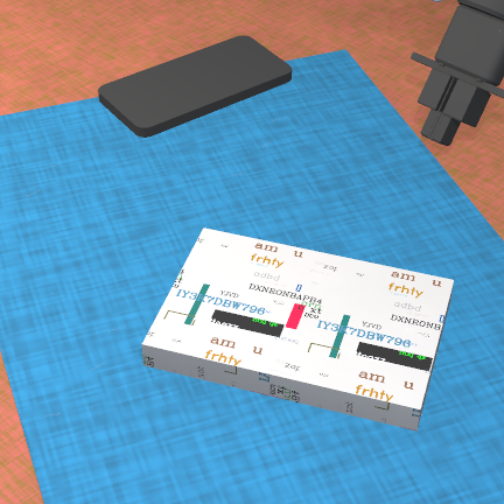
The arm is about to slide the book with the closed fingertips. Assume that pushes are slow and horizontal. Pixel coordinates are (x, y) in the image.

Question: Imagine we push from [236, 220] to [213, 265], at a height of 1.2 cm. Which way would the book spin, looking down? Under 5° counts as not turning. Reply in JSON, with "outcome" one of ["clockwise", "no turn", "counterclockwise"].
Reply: {"outcome": "counterclockwise"}
